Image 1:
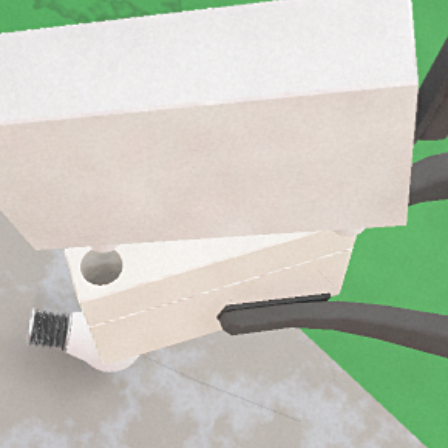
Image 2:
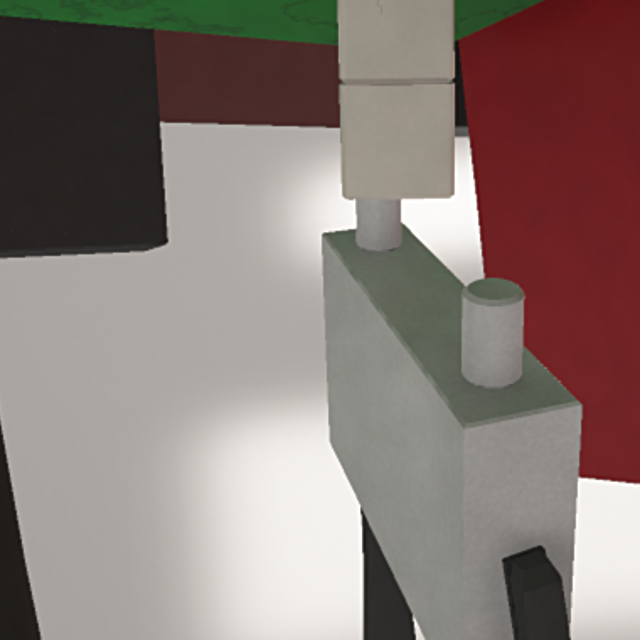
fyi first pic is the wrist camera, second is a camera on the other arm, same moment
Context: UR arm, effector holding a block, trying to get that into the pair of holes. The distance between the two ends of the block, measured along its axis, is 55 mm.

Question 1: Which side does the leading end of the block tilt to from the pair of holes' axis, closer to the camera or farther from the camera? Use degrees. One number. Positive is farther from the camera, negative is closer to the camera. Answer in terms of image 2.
-9

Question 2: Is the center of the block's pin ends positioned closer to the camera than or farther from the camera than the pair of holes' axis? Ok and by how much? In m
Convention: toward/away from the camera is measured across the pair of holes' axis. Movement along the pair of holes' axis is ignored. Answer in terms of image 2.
closer, 0.0010 m

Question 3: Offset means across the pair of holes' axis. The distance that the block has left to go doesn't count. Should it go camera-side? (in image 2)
No.

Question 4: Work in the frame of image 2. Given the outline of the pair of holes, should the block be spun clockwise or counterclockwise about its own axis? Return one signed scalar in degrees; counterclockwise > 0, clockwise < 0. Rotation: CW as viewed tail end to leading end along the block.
18

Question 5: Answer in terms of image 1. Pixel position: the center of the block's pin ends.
(223, 228)

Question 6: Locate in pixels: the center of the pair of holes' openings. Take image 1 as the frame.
(212, 232)

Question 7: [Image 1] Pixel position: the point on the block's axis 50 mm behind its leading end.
(169, 79)

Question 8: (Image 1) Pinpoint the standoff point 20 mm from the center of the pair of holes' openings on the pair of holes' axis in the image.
(211, 181)

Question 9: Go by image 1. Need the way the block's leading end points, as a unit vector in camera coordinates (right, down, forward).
[0.21, 0.33, 0.92]

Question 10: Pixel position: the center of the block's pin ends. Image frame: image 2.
(427, 225)

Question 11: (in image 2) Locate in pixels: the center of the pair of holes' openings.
(397, 163)

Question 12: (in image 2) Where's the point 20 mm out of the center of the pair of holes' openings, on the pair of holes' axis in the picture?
(399, 298)

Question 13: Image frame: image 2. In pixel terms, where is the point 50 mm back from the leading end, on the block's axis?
(427, 518)

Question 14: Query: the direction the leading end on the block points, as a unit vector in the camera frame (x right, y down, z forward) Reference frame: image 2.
[0.00, -0.95, -0.31]

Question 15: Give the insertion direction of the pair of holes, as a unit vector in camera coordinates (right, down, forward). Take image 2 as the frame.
[-0.01, -0.99, -0.16]

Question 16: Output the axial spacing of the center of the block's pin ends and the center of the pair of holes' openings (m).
0.0088 m

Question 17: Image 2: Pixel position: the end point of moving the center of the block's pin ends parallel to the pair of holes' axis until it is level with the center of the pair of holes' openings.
(426, 164)

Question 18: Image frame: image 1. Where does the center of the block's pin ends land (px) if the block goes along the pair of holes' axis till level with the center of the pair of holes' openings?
(223, 248)

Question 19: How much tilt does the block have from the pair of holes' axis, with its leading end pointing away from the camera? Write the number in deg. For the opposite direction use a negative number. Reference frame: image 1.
3

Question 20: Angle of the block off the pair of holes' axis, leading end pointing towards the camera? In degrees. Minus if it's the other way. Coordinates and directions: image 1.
-3
